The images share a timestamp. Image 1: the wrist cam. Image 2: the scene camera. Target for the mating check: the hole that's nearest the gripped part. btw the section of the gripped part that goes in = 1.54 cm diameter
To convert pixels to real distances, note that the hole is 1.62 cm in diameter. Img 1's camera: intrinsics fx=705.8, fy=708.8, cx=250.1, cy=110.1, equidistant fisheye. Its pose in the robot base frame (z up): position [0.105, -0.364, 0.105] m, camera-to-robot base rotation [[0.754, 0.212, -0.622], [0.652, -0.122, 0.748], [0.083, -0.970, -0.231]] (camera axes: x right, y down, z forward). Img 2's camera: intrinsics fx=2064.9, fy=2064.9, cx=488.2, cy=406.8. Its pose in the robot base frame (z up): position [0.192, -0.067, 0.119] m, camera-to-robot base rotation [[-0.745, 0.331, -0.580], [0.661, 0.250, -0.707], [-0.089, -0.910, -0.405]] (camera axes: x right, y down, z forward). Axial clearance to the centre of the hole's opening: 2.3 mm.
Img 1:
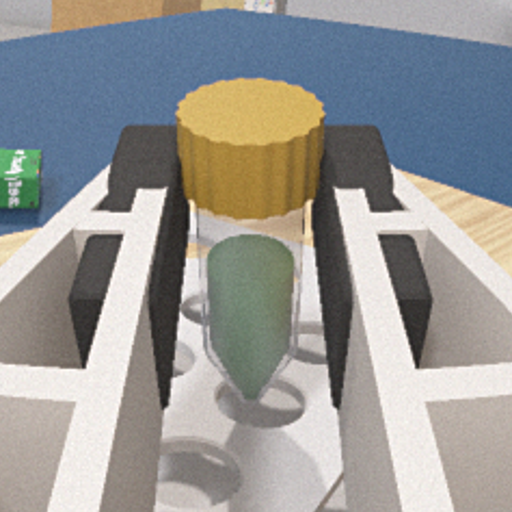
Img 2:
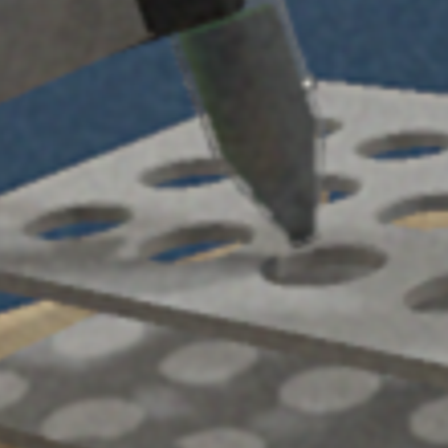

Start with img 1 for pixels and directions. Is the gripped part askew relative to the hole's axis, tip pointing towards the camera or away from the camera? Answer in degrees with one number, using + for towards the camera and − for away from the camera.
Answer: -14
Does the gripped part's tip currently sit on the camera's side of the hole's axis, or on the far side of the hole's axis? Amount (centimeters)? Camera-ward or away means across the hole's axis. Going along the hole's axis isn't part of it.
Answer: 0.28 cm to the camera's side
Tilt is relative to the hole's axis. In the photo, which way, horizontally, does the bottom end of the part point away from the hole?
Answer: Right
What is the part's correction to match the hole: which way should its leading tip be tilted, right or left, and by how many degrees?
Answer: Left, 4 degrees
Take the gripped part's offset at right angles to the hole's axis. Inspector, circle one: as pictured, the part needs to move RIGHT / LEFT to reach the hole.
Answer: Right
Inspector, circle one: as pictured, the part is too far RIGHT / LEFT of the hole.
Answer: Left
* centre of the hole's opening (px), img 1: (261, 398)
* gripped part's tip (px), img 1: (250, 396)
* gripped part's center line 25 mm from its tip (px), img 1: (250, 290)
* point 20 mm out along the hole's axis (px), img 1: (272, 302)
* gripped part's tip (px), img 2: (305, 243)
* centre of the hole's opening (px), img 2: (323, 264)
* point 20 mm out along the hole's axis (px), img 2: (304, 118)
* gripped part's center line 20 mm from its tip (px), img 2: (254, 100)
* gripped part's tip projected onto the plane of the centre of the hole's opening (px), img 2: (307, 259)
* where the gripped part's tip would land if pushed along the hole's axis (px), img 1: (249, 406)
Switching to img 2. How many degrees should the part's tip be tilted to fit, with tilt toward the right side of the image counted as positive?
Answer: -12°
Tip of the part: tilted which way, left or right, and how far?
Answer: 12° to the right
